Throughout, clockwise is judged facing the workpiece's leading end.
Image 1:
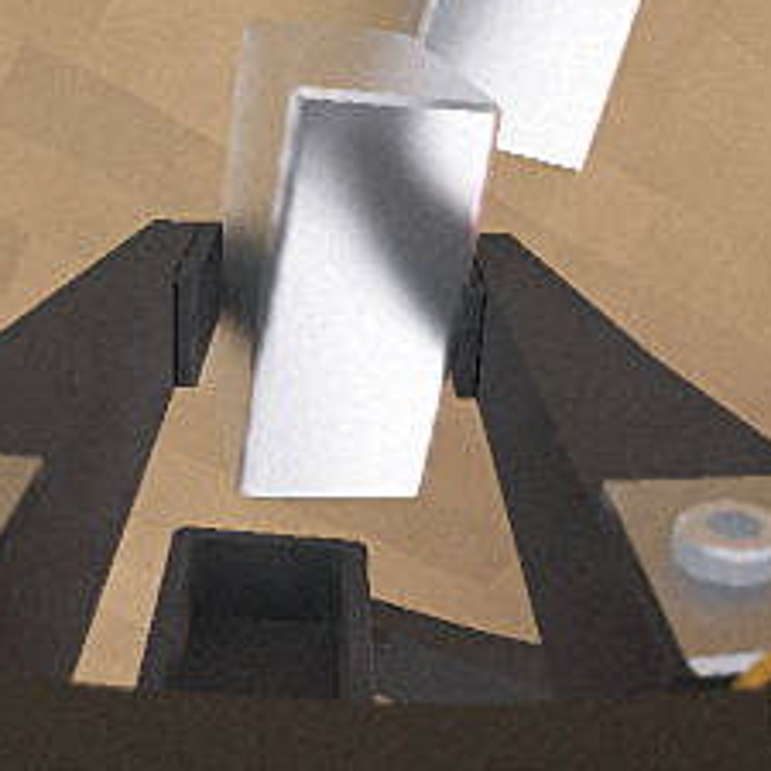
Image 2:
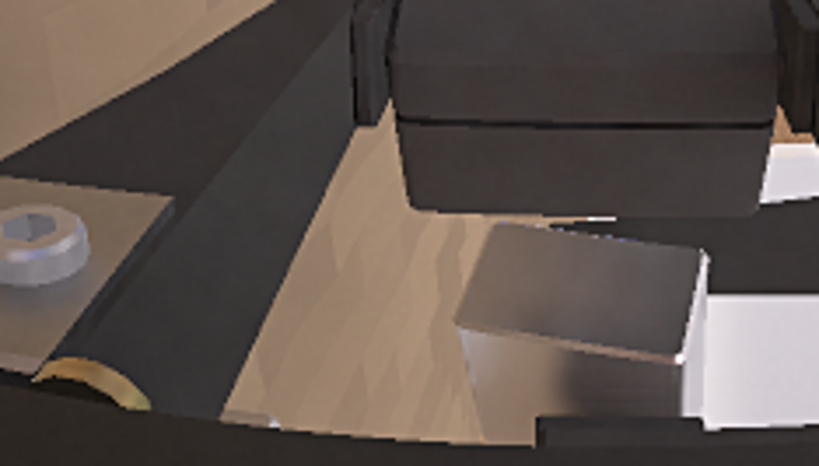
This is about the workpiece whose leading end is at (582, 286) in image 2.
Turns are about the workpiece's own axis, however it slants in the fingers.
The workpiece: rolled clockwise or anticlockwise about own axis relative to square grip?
clockwise
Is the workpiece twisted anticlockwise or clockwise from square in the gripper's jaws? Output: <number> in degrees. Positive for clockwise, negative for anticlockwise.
13.2
